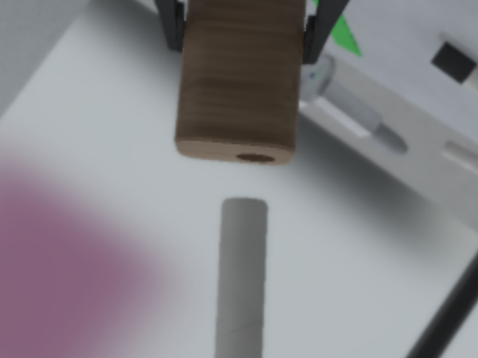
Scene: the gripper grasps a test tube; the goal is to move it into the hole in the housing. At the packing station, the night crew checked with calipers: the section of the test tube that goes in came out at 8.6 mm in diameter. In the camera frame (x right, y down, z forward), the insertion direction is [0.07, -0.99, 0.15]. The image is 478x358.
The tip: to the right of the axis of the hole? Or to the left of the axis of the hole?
Left
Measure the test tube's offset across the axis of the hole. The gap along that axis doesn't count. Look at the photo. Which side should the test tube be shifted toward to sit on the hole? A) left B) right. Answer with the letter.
B
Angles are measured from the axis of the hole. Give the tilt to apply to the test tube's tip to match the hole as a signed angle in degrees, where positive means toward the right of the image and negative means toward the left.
+2.3°
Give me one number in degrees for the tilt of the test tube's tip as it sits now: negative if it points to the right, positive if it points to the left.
+2.3°
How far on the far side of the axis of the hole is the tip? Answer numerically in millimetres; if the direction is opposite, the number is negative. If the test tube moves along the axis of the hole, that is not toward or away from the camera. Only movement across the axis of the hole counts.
-42.4
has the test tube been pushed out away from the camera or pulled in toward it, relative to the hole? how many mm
pulled in toward the camera, 42.4 mm
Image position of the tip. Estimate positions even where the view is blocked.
(245, 200)
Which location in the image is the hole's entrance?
(255, 158)
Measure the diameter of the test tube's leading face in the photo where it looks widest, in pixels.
42 px
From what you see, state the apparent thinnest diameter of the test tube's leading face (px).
6 px
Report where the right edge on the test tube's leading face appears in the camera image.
(266, 201)
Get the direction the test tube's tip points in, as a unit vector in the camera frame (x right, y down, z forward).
[0.03, -0.99, 0.16]
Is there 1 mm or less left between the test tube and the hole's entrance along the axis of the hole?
No
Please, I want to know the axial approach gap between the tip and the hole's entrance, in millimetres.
16.2 mm
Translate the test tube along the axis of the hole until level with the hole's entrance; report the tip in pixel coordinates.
(252, 114)
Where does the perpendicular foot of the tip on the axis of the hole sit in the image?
(250, 226)
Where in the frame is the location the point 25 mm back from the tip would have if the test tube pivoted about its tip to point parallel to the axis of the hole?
(233, 339)
